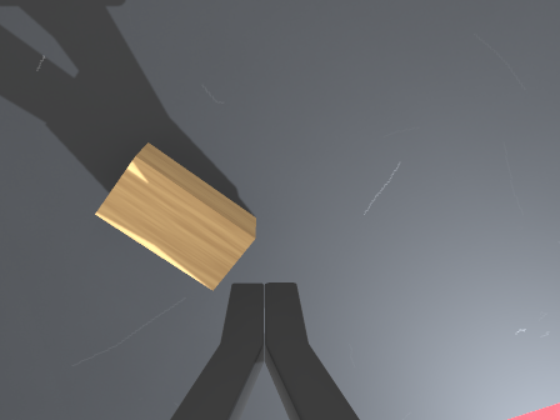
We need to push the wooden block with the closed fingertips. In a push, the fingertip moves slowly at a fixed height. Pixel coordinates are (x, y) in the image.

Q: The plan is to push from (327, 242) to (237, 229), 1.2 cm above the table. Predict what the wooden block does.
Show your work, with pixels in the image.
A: In the image, it goes mostly left.
The center of mass is at (180, 216). Projected to the push's height, it's at (178, 220).
The push's line passes through the center of mass.
Pushing left, through the center of mass, slides it with almost no turn.
Answer: It slides along with almost no turn.
